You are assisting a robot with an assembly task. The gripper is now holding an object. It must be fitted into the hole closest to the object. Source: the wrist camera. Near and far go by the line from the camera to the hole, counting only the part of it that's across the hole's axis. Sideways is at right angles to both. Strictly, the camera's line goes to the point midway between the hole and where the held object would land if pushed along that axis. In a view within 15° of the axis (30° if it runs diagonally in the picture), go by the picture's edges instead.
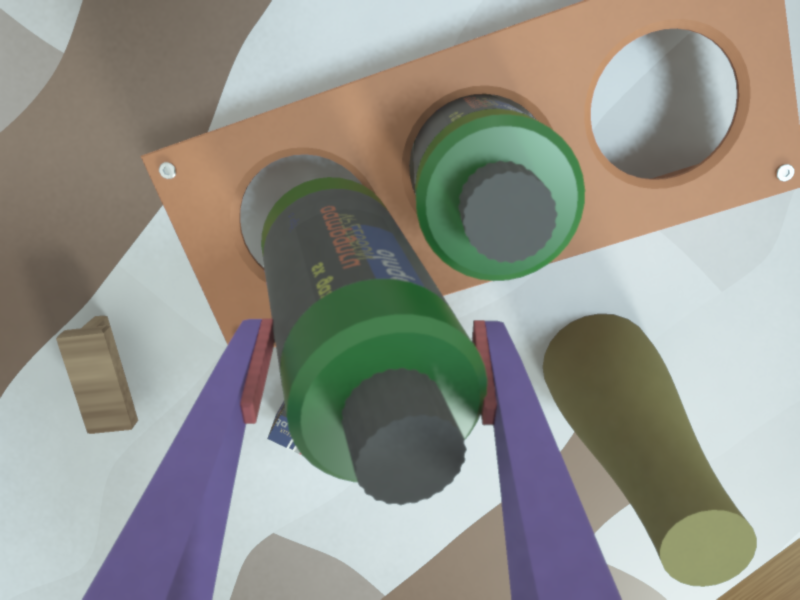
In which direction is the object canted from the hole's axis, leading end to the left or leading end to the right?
Left
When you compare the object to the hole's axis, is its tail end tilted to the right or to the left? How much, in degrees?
Right, 16°
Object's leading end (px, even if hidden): (327, 238)
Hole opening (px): (306, 224)
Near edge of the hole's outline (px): (336, 163)
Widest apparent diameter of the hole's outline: 140 px
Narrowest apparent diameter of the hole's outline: 131 px
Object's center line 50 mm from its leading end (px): (365, 339)
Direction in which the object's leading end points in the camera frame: [-0.24, -0.46, 0.86]
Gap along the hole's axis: 6.1 mm
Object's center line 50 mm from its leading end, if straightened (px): (297, 311)
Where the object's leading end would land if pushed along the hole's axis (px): (330, 232)
